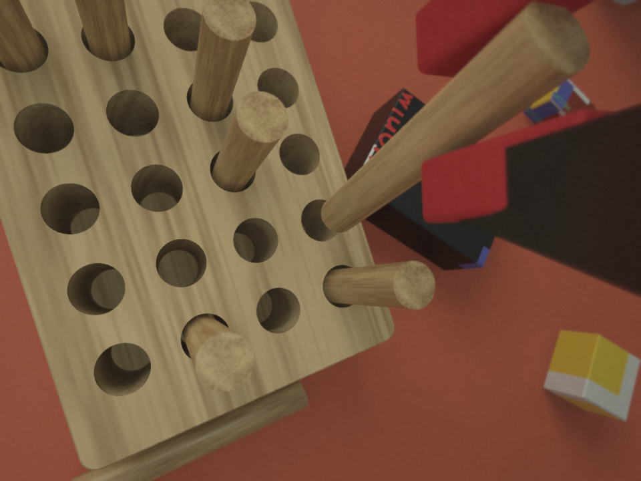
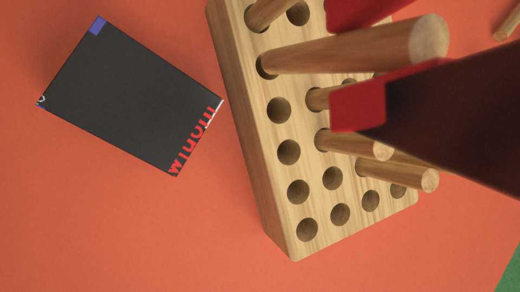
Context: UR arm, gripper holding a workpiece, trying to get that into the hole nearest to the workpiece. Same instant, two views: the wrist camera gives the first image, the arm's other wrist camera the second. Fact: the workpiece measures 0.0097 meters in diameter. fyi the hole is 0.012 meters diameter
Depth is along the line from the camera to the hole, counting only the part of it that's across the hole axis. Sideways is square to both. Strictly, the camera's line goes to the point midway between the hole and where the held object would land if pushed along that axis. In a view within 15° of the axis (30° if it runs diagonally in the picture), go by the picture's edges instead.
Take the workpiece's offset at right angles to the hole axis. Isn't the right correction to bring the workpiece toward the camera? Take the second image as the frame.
No
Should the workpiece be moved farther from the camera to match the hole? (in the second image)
Yes
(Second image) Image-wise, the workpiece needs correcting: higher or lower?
Lower
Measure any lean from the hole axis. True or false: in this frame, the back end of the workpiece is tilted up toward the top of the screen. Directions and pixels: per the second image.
False
